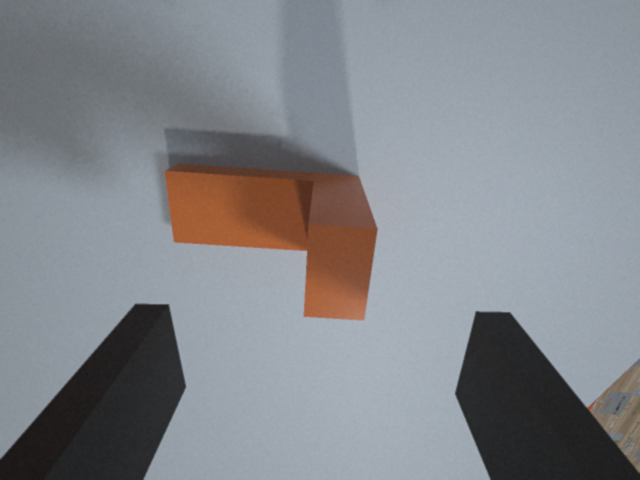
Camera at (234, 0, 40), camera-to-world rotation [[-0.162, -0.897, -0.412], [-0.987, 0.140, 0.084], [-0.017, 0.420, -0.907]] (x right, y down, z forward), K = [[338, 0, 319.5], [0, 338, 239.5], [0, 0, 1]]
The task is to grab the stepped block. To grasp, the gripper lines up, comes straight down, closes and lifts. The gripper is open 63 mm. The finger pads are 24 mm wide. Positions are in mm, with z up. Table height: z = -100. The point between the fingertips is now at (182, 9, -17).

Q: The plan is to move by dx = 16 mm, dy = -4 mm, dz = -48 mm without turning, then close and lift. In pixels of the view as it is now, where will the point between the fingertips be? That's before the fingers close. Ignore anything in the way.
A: (326, 206)

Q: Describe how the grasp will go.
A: It's held firmly, and lifts cleanly.

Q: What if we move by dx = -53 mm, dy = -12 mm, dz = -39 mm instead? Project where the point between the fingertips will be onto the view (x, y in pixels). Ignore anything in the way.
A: (375, 378)

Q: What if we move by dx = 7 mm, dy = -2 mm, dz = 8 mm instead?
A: (323, 351)

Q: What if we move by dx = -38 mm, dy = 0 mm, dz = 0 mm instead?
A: (343, 458)

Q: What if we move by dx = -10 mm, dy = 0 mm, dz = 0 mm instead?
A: (327, 383)
